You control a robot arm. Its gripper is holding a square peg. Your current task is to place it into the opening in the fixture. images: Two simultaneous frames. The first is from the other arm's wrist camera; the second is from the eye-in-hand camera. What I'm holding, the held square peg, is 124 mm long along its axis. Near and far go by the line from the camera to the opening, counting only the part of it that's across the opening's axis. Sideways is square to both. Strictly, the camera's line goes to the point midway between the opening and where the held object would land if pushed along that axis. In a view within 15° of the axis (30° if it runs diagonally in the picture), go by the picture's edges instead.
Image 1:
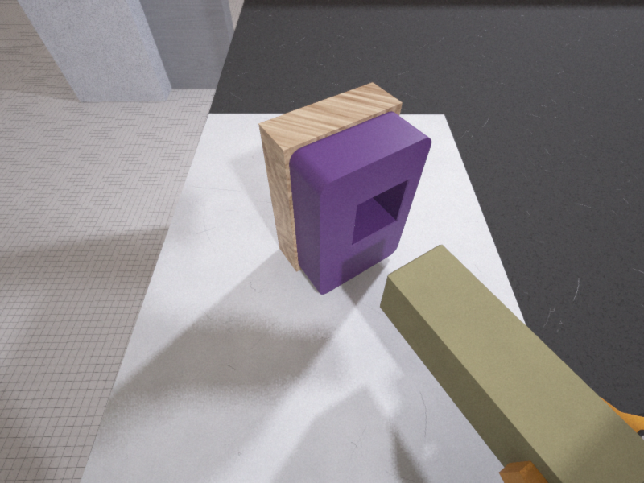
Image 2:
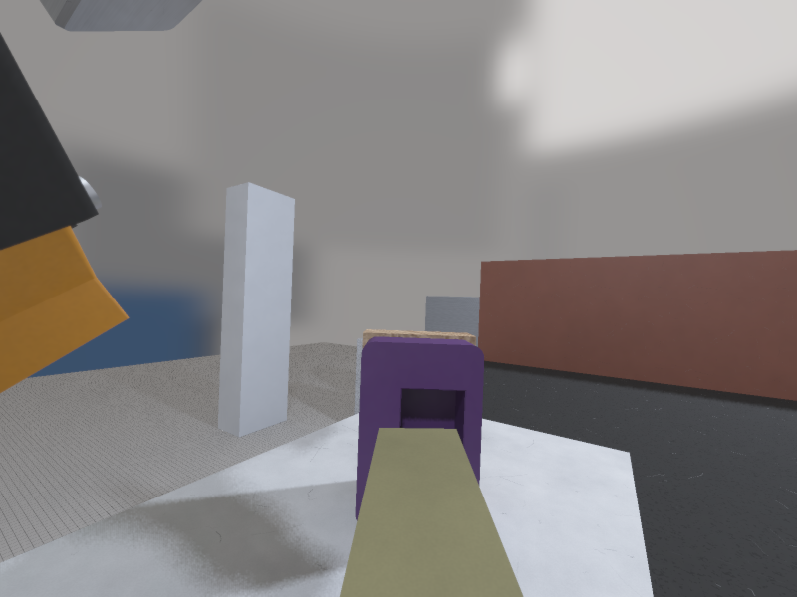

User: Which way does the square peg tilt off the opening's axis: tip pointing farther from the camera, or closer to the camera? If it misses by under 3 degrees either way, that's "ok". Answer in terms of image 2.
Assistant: ok

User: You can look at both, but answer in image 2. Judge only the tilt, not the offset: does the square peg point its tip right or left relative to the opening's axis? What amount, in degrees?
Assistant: 2 degrees right

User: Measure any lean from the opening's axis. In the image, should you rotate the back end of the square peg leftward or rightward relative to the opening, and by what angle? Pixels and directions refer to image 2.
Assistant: Rightward, 2°

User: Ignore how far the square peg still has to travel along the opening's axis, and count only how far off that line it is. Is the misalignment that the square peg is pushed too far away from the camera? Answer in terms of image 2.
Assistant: Yes

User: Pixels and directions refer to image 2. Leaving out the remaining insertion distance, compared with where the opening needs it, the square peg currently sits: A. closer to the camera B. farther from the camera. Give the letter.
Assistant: B

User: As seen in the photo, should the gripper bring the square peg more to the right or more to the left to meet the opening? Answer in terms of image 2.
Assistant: It should bring it more to the right.

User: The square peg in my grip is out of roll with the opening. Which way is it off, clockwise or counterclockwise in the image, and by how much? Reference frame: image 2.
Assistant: Counterclockwise, by 2°.
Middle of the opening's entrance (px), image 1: [379, 214]
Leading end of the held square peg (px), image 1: [408, 275]
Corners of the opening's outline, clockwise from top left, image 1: [358, 205], [409, 179], [396, 221], [352, 245]
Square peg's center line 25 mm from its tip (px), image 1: [436, 307]
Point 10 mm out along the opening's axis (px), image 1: [389, 223]
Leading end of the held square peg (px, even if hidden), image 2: [417, 466]
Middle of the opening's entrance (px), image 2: [432, 421]
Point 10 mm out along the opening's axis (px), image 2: [434, 427]
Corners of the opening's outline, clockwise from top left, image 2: [402, 389], [465, 391], [463, 454], [399, 452]
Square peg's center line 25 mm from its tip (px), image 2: [419, 494]
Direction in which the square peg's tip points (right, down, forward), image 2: [0.03, 0.01, 1.00]
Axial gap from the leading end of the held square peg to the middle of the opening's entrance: 44.4 mm
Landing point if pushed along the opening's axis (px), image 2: [412, 431]
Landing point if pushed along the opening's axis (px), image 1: [363, 228]

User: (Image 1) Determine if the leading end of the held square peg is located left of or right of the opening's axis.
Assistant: Left

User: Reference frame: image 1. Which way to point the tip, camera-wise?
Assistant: Toward the camera.

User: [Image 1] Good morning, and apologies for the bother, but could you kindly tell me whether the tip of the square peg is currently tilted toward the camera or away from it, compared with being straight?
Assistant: Away

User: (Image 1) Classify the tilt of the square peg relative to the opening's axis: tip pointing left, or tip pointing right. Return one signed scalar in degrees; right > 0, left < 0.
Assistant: 2

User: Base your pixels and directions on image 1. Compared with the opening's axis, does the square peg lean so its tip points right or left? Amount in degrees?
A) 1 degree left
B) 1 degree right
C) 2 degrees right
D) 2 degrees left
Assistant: C
